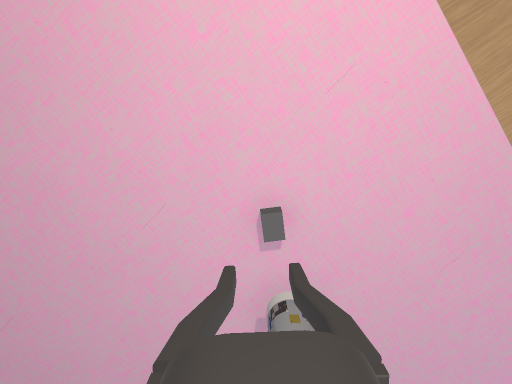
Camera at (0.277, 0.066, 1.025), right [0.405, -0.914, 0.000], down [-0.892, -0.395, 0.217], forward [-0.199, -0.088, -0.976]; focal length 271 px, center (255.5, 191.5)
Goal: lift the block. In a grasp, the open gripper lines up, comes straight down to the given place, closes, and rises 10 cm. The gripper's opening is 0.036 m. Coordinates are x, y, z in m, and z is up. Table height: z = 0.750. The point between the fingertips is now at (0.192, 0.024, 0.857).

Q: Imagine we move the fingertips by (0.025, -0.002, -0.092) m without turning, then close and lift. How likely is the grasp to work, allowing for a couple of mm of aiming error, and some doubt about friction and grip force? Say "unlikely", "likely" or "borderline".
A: unlikely

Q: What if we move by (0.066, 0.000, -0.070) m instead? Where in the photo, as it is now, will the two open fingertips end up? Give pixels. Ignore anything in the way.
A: (271, 171) and (311, 169)

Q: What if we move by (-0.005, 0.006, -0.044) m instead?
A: (230, 250) and (273, 248)
